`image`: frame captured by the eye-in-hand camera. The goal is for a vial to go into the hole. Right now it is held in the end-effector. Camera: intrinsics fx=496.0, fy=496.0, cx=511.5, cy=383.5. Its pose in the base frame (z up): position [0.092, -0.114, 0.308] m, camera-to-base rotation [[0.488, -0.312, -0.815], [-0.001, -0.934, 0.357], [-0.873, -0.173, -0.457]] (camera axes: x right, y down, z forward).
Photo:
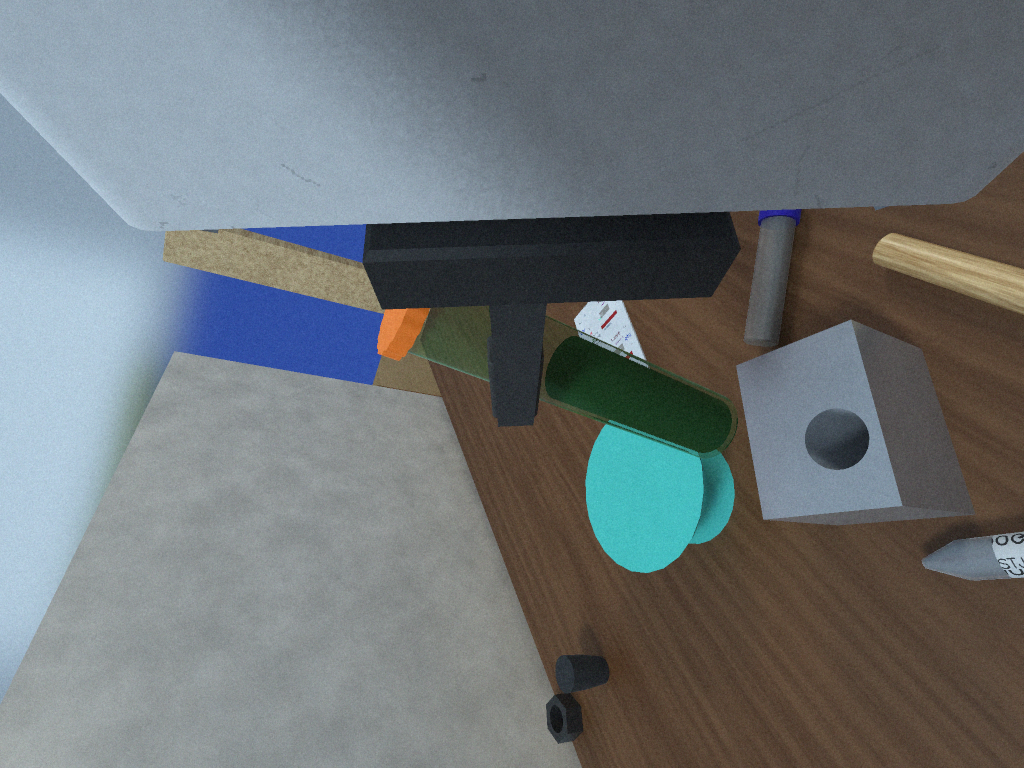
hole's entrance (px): (835, 438)
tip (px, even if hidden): (710, 426)
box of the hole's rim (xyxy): [804, 408, 869, 469]
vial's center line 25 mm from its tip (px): (662, 407)
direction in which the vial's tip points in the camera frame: [0.85, 0.31, 0.43]
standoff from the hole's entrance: 85.5 mm
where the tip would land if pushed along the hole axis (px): (839, 451)

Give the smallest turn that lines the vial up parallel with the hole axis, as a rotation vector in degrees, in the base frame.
[8, -2, 0]

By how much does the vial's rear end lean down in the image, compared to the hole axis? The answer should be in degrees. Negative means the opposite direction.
-8

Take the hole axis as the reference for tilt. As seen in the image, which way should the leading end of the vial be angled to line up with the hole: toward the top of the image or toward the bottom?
top

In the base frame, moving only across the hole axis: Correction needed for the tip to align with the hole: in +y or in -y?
+y

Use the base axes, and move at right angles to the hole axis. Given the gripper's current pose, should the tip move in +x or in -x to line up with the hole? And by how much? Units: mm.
0.5 mm -x

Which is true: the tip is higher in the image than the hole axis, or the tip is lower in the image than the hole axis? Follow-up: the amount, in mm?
5.4 mm lower

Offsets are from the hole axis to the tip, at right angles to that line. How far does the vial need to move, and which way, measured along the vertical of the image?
5.4 mm toward the top

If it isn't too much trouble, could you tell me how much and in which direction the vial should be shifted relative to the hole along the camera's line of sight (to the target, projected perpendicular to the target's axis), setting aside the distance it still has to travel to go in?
3.0 mm away from the camera

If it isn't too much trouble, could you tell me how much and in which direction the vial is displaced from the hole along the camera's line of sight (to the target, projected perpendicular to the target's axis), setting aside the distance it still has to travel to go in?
3.0 mm toward the camera

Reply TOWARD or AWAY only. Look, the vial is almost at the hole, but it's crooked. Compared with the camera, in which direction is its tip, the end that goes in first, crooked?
TOWARD

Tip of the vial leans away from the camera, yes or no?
No
